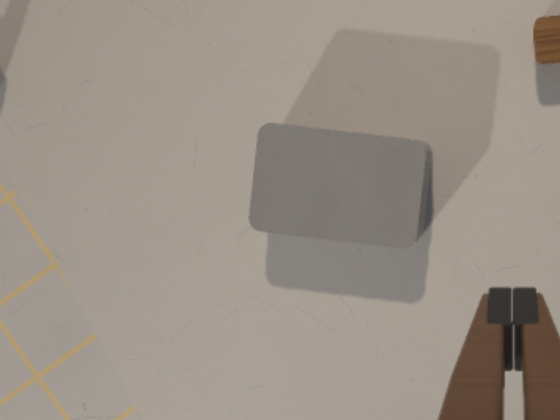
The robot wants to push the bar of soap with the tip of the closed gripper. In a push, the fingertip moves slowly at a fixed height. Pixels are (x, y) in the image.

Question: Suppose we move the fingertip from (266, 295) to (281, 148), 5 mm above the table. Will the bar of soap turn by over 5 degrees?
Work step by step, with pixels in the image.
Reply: In the image, it goes mostly up.
The center of mass is at (343, 184). Projected to the push's height, it's at (347, 183).
The push's line passes left of the center of mass.
Pushing up, left of the center of mass, turns it clockwise.
Answer: Yes.
